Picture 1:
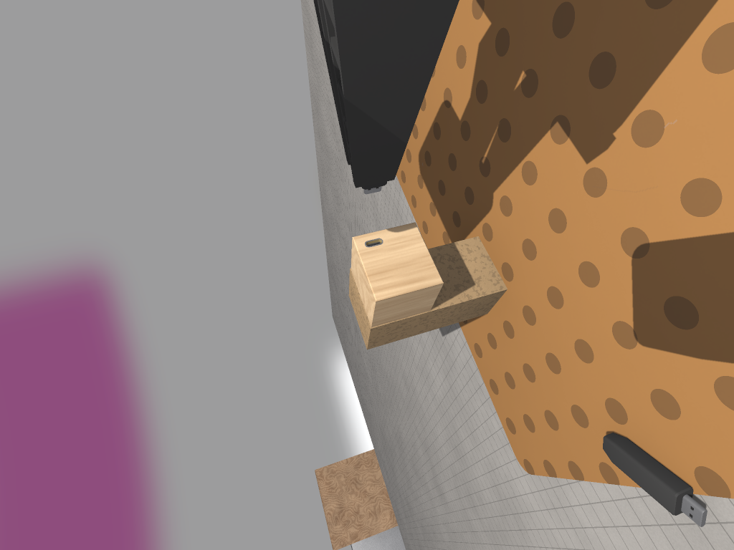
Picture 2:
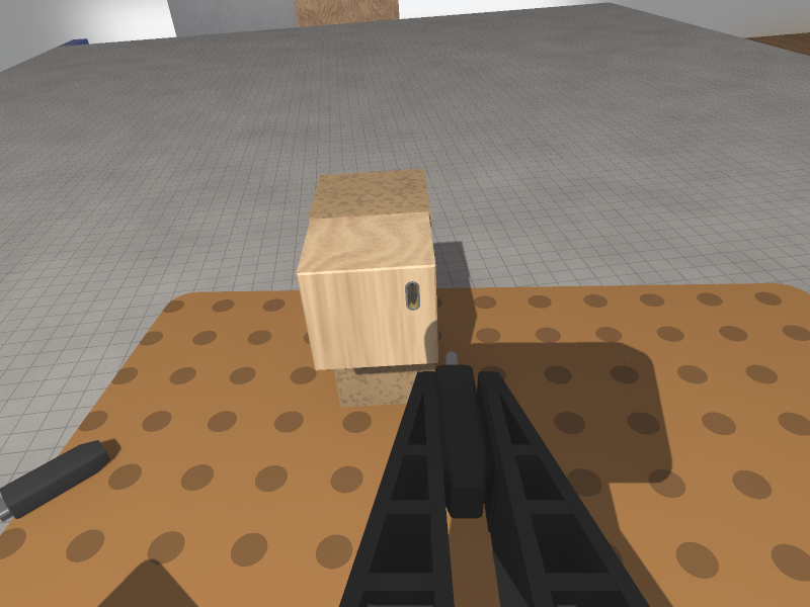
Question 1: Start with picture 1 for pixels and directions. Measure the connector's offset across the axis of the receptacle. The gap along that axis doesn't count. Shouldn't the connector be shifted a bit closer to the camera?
Yes
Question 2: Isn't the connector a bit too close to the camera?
No
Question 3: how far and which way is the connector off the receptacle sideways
3.5 mm left
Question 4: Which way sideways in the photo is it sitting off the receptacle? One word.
left
